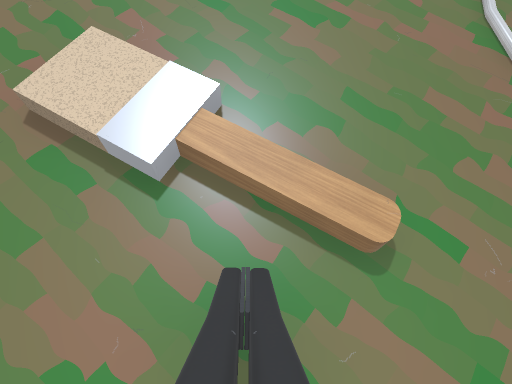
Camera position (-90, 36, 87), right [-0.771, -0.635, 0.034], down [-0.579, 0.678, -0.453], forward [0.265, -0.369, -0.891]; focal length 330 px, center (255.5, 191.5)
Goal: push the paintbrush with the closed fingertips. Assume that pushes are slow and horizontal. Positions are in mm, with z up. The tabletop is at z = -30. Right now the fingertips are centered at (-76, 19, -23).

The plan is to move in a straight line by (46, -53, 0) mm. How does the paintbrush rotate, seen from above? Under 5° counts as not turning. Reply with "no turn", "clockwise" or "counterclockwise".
counterclockwise
